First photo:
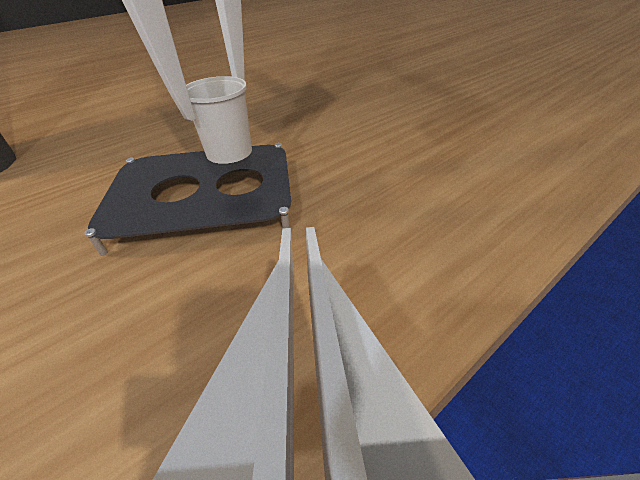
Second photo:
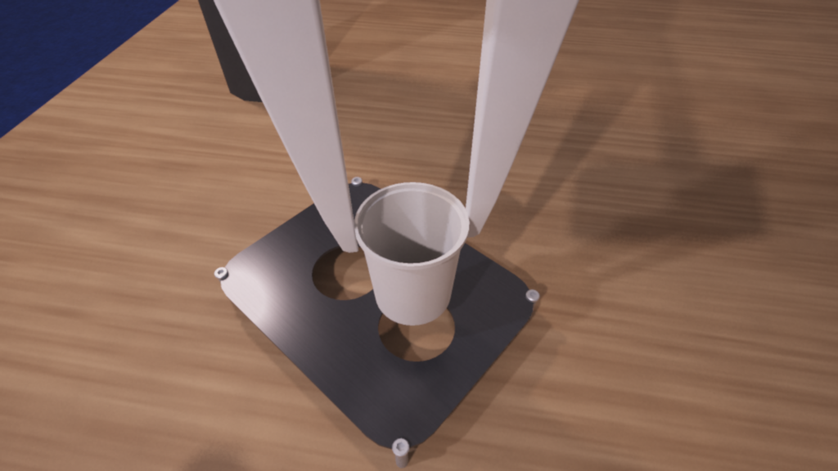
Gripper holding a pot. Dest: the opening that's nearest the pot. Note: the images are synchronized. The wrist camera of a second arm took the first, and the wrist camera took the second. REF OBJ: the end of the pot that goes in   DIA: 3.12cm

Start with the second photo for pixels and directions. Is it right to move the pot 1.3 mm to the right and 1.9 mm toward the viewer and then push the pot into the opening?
Yes. It's already straight, so go ahead.
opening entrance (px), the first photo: (239,181)
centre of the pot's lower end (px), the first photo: (229,151)
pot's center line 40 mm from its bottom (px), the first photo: (214,92)
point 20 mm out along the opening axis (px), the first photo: (233,156)
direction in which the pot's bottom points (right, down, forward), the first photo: [0.04, 0.74, 0.68]
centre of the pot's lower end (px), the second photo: (413,292)
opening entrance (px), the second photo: (416,325)
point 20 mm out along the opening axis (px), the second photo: (416,301)
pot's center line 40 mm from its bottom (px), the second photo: (411,227)
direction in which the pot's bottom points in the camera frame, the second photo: [0.00, 0.66, 0.75]
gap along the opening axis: 23.6 mm
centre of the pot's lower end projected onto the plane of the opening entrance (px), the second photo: (413,321)
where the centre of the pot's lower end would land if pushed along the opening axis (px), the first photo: (236,181)

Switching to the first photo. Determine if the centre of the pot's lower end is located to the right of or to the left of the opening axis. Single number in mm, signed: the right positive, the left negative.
-2.2
